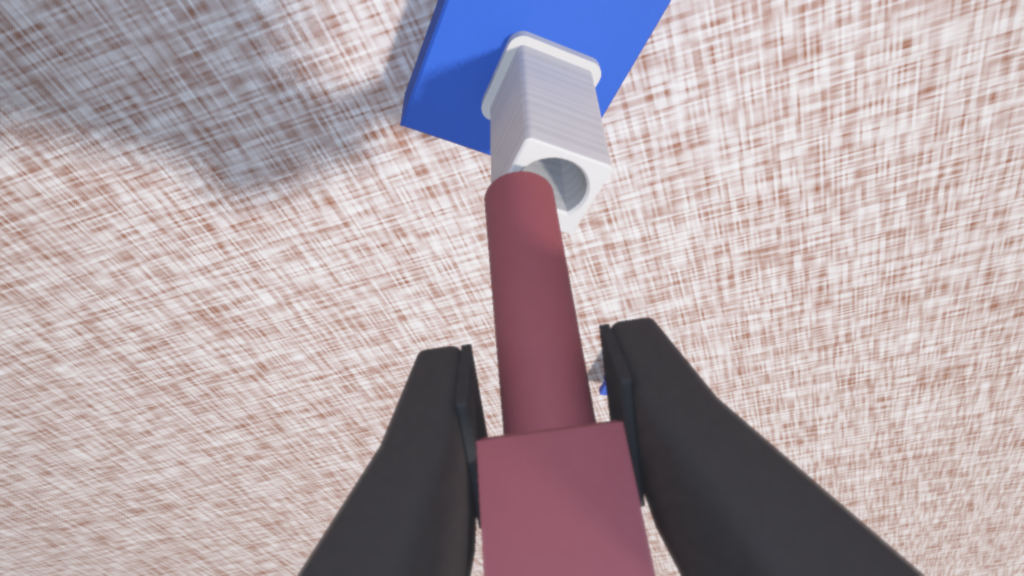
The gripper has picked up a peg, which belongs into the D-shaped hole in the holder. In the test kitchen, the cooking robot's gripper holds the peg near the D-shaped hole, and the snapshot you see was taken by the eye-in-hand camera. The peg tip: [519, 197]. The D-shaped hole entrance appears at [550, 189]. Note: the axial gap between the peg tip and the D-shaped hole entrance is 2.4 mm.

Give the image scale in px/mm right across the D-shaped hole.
5.2
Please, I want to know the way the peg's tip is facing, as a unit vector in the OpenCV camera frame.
[-0.08, -0.74, 0.67]
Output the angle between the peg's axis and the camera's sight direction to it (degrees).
41°
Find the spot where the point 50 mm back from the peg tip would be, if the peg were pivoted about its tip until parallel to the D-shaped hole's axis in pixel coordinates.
[531, 418]
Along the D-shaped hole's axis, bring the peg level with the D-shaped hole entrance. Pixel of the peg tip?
[518, 189]
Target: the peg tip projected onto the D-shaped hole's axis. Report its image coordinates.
[551, 197]
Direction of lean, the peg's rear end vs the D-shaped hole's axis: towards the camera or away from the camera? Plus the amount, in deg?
Away, 2°
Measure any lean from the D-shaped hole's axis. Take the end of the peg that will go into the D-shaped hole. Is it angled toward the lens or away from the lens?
Toward the lens
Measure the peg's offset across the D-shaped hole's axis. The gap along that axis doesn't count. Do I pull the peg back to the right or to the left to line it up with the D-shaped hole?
right
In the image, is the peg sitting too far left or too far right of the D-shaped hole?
Left
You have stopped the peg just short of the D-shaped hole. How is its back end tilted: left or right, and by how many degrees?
Right, 3°
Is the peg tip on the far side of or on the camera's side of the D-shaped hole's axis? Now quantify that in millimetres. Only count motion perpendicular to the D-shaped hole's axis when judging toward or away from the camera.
Camera's side, 1 mm
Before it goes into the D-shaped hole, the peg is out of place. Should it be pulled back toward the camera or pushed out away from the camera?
Pushed out
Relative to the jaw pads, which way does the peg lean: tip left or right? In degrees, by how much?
Right, 1°
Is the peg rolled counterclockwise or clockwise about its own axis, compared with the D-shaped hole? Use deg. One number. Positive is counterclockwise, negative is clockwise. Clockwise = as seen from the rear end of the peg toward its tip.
30
